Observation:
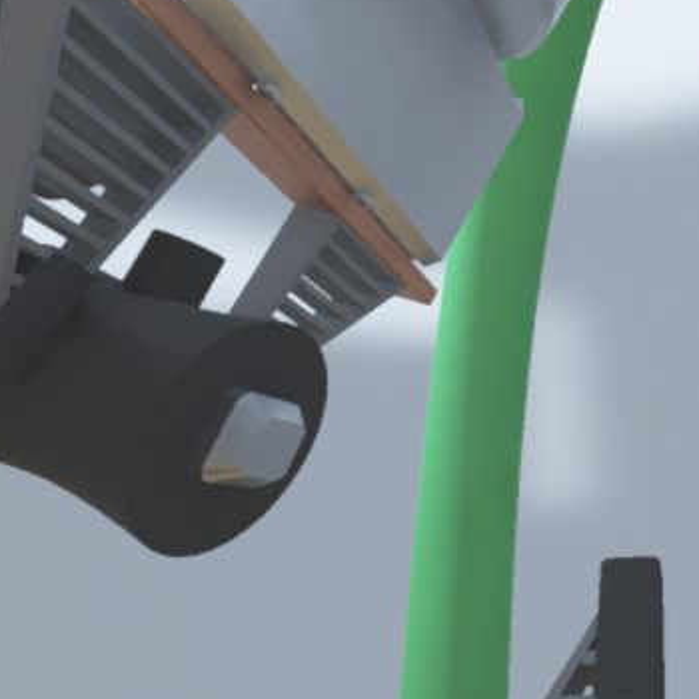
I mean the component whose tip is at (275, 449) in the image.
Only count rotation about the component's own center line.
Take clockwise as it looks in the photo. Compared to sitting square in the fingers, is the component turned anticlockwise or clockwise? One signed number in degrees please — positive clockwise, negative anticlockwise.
-8
